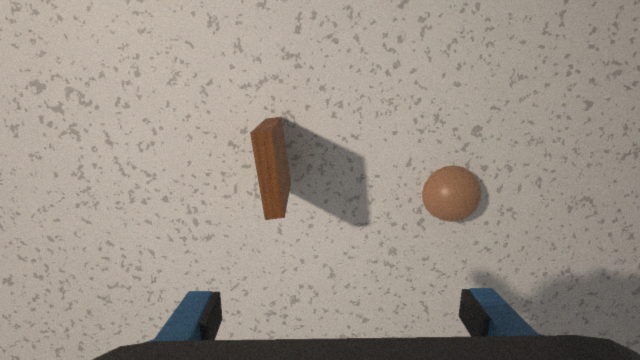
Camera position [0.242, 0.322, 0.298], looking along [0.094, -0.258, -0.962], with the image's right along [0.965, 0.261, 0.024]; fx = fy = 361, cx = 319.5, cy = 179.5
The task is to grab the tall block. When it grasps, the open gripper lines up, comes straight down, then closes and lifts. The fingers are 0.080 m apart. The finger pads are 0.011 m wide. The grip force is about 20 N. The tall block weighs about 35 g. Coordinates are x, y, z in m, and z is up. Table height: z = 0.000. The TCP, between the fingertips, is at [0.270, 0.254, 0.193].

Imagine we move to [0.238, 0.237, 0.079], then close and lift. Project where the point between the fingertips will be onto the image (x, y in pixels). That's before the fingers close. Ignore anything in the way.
[271, 208]

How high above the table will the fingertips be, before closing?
0.079 m

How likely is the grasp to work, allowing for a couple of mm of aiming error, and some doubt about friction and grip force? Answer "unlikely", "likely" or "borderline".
borderline
